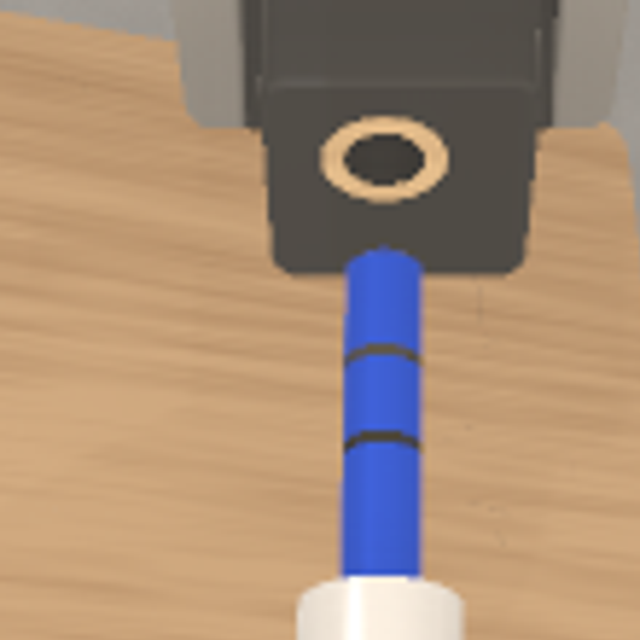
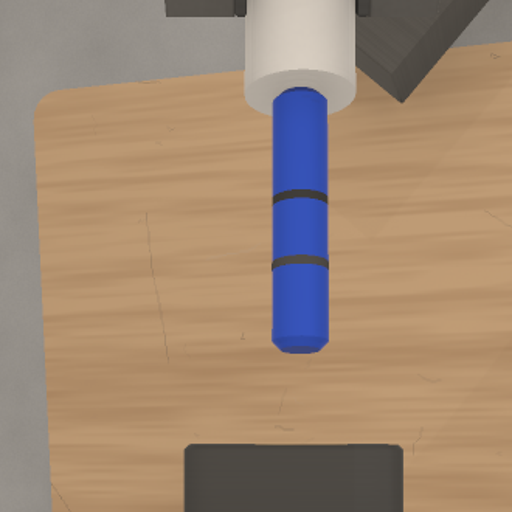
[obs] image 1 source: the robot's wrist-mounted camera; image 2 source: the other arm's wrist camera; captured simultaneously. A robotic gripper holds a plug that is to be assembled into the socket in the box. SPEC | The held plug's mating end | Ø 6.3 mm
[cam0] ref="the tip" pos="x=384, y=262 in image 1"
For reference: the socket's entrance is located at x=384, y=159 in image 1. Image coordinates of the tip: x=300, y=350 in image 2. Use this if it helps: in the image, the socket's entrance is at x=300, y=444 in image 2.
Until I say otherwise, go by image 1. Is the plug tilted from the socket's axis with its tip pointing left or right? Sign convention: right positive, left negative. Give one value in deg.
1

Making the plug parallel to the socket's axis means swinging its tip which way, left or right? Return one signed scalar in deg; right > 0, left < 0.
-1

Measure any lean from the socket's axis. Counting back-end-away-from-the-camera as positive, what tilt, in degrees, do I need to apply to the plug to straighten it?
-7 degrees

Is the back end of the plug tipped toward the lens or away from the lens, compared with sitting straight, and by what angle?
Away from the lens, 7°

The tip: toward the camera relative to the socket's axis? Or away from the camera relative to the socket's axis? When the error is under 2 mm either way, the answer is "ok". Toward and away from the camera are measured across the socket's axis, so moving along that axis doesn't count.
ok

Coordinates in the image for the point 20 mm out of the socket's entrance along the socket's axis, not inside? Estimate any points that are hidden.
x=384, y=362

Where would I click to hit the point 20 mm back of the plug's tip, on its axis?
x=381, y=487

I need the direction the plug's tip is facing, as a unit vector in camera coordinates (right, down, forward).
[0.01, -0.96, 0.28]

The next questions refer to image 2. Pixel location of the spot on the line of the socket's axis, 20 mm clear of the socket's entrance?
x=299, y=264

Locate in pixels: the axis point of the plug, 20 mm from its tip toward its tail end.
x=300, y=178

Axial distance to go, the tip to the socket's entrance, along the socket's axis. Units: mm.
10.4 mm

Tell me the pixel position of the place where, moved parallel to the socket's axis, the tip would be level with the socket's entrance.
x=300, y=444

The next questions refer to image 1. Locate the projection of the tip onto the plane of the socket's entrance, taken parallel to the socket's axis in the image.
x=384, y=159
